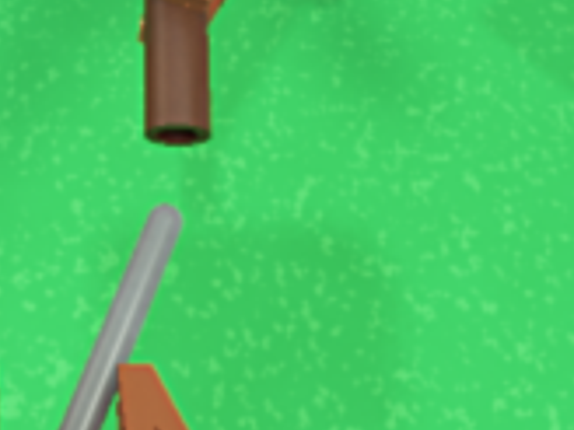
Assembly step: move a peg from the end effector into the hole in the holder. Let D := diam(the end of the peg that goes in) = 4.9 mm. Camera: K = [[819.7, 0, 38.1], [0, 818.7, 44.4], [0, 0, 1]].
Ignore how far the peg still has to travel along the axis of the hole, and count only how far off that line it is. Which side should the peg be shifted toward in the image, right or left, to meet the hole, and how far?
Right, 0.9 mm
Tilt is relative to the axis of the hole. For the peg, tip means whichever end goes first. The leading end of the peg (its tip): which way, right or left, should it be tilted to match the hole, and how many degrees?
Left, 22°
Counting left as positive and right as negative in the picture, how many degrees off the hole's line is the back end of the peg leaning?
22°
